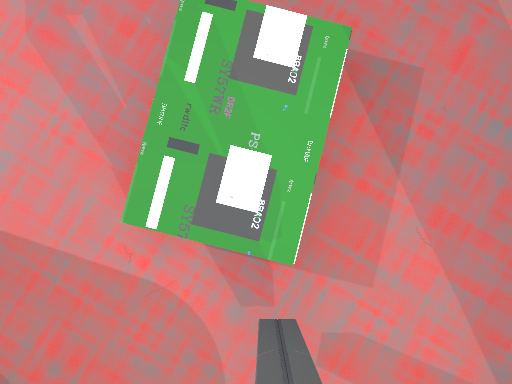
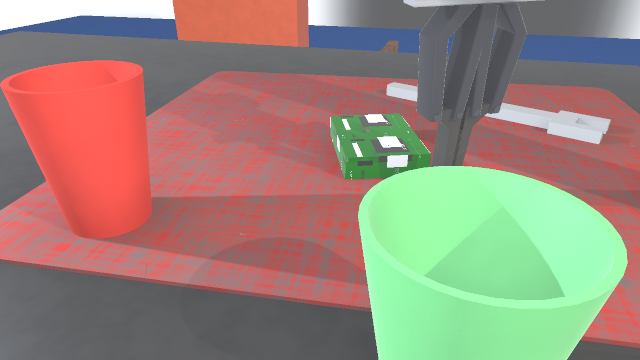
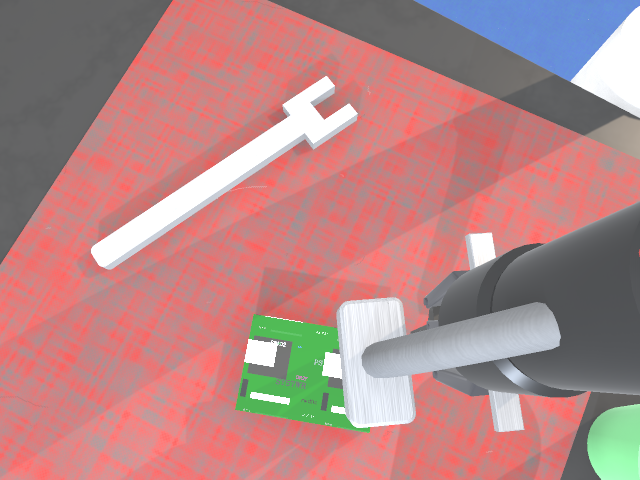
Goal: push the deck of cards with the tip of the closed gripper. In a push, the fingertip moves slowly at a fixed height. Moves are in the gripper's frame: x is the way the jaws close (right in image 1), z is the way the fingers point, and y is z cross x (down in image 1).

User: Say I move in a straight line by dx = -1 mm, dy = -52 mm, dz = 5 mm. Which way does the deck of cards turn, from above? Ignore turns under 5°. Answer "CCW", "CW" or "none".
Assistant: CCW

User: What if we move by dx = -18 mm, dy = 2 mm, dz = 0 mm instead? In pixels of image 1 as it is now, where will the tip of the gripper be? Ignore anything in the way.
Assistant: (228, 341)
